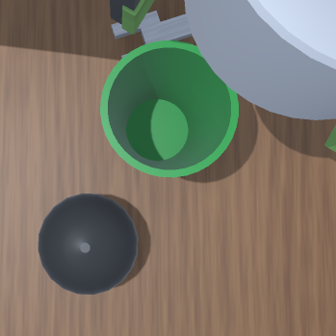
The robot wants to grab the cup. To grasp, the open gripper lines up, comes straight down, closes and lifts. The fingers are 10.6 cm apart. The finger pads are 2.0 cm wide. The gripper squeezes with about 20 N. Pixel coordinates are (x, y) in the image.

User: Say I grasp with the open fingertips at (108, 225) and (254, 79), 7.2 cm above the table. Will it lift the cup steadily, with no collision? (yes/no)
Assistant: yes
